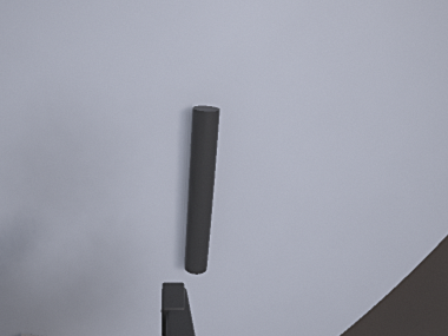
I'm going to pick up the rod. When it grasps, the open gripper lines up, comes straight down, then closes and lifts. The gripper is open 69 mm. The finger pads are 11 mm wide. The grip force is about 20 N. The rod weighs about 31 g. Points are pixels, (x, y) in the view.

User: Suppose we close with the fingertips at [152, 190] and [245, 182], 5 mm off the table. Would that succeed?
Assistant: Yes
